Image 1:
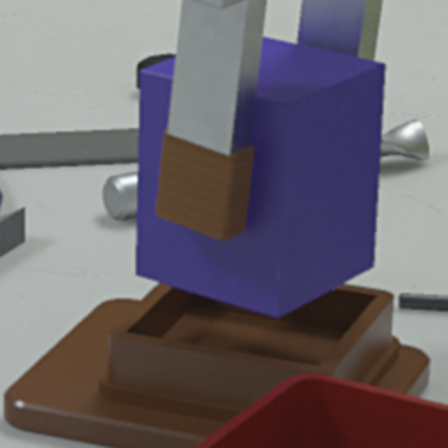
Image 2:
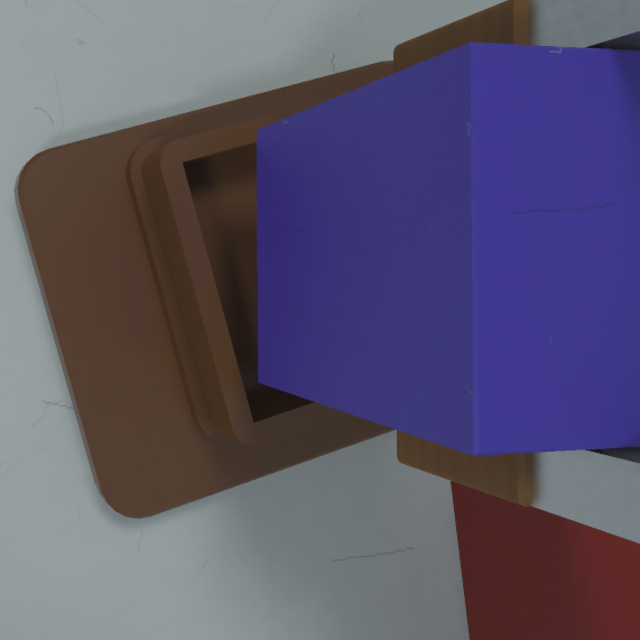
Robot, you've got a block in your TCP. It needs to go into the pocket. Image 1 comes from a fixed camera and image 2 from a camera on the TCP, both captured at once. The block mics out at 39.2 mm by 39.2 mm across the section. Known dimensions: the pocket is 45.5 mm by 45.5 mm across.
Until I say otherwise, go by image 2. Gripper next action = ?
Turn the block 16 degrees counterclockwise, as seen from its rear end. Then push it straight in.
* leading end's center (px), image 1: (254, 272)
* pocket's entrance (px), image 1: (253, 313)
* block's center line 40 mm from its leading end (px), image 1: (261, 107)
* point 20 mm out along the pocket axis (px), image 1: (256, 232)
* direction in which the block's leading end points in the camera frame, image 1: [0.01, 0.93, 0.36]
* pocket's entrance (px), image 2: (338, 256)
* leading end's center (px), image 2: (371, 255)
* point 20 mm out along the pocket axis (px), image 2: (408, 254)
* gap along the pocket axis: 10.3 mm
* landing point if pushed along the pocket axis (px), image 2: (338, 256)
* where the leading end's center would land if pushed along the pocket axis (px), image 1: (253, 313)
